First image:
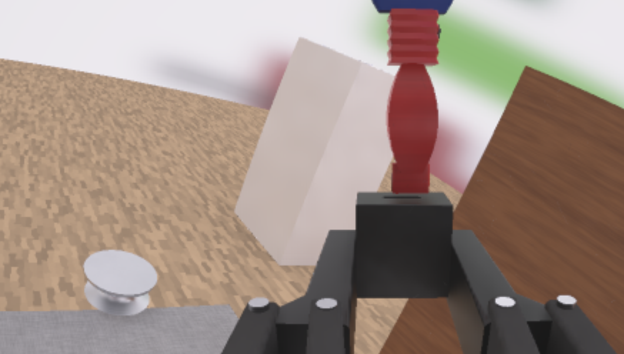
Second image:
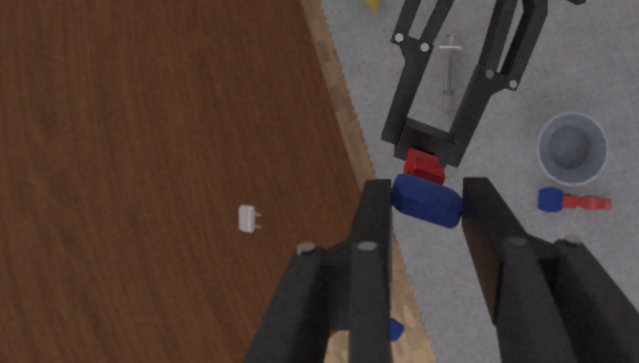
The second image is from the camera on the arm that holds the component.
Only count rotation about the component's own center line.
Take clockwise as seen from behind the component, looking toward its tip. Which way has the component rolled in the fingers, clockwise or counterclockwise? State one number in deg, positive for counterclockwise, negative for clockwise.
-20
